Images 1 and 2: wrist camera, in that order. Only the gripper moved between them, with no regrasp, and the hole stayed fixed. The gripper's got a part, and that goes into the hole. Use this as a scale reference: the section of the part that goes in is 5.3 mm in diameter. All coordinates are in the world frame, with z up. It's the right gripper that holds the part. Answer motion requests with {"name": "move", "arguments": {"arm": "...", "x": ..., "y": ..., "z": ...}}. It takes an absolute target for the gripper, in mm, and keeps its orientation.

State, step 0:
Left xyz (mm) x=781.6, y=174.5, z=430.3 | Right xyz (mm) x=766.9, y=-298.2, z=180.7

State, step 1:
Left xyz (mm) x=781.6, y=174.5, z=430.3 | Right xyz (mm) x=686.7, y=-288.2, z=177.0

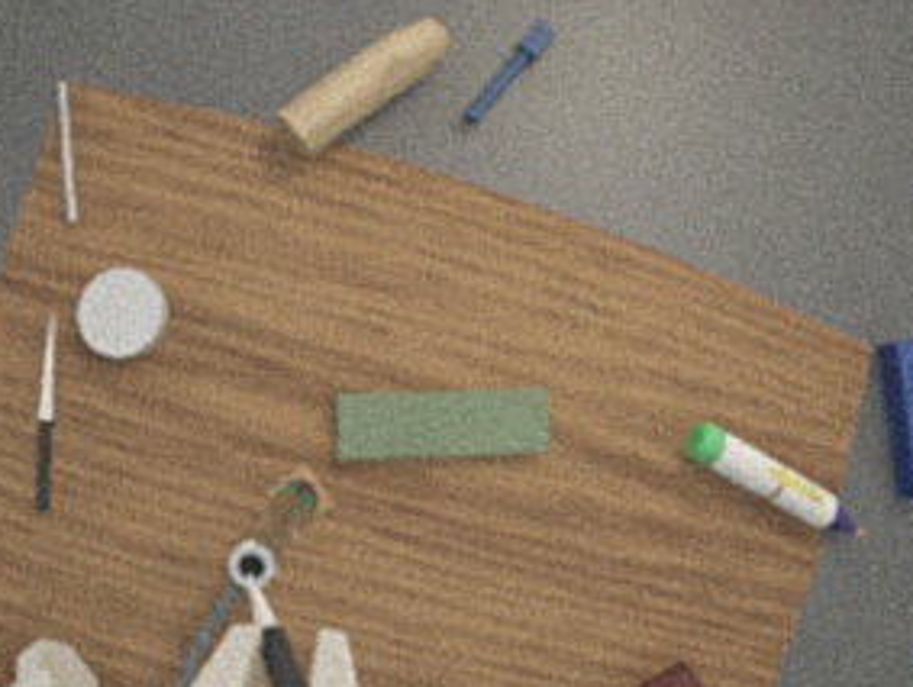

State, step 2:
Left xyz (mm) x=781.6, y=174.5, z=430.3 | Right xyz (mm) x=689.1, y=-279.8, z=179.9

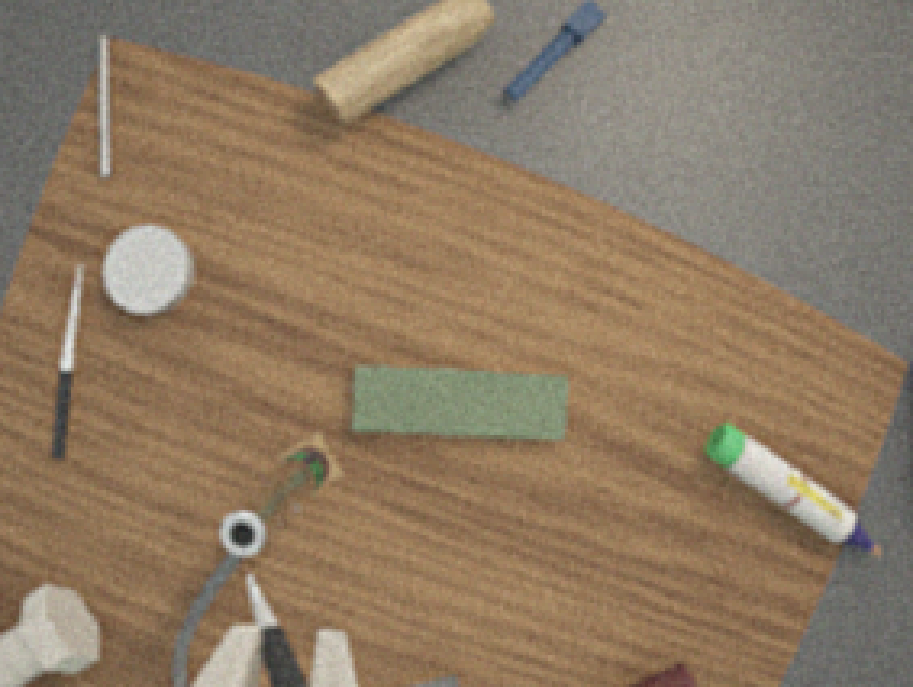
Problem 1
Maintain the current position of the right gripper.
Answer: {"name": "move", "arguments": {"arm": "right", "x": 689.1, "y": -279.8, "z": 179.9}}
